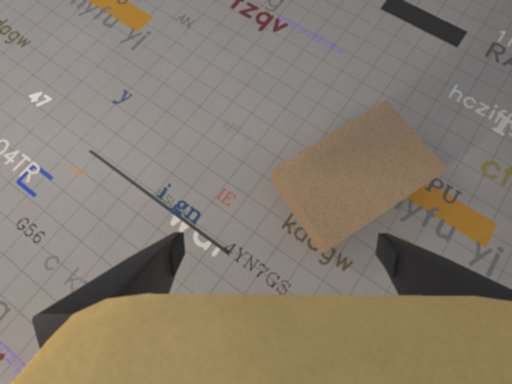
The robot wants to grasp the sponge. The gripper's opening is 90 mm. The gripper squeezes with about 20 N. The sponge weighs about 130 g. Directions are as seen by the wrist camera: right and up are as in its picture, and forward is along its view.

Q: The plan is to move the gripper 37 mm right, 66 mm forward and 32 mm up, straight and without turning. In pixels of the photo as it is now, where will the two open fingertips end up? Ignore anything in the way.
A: (260, 180) and (391, 181)

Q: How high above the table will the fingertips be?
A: 18 mm

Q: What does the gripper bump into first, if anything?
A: The sponge

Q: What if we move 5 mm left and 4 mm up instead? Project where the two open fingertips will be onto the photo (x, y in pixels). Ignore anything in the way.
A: (175, 234) and (366, 235)

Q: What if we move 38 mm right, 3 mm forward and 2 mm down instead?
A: (264, 246) and (453, 247)

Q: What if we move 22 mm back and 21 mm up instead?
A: (171, 200) and (398, 201)
